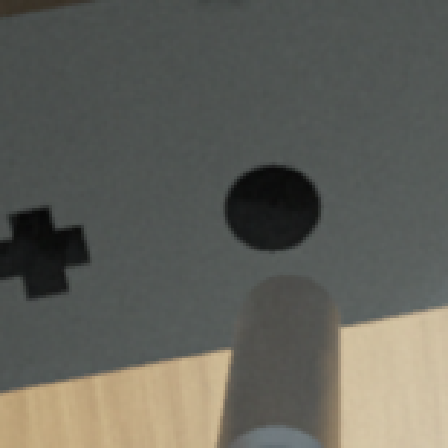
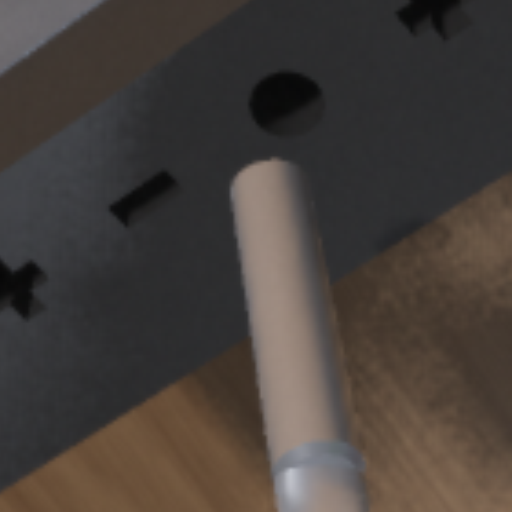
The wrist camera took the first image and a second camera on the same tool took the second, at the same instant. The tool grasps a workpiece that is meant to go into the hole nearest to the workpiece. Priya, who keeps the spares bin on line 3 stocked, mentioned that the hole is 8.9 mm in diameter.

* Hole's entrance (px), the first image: (272, 208)
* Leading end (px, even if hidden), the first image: (288, 323)
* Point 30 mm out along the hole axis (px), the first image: (276, 401)
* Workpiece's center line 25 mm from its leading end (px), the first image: (280, 430)
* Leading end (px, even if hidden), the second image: (269, 183)
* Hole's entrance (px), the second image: (287, 104)
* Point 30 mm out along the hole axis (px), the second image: (279, 255)
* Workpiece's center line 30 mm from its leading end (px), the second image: (308, 411)
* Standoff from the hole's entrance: 17 mm
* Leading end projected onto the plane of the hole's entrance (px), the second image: (274, 101)
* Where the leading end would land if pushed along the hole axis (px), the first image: (285, 218)

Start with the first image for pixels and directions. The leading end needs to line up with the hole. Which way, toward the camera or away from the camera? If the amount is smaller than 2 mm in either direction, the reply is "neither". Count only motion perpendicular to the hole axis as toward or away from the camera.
neither

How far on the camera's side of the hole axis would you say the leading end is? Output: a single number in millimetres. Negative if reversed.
-1

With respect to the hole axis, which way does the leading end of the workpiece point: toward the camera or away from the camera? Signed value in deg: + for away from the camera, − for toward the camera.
+15

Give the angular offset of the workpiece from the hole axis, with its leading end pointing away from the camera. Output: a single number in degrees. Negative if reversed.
+15
